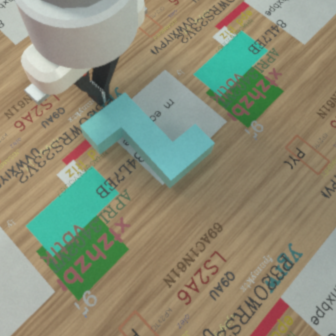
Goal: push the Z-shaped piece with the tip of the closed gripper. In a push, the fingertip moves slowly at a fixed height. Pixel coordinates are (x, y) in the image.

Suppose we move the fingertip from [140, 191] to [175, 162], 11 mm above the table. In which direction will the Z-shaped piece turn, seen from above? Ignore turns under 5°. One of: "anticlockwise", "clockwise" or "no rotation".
anticlockwise
